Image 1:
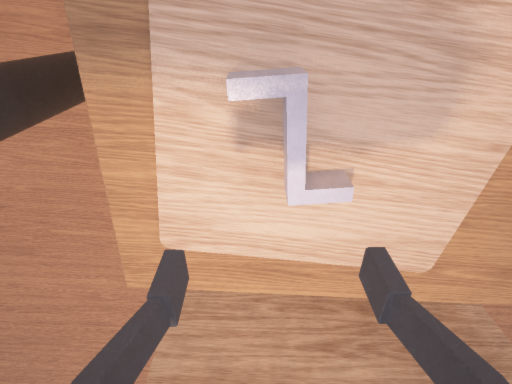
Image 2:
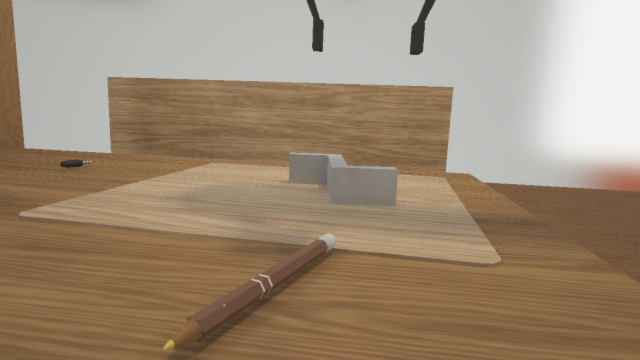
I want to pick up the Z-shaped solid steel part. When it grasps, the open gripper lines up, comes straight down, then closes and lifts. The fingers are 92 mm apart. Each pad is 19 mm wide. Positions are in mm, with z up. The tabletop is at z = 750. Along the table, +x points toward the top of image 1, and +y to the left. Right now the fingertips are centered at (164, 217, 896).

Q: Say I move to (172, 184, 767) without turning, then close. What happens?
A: It's held firmly, and lifts cleanly.
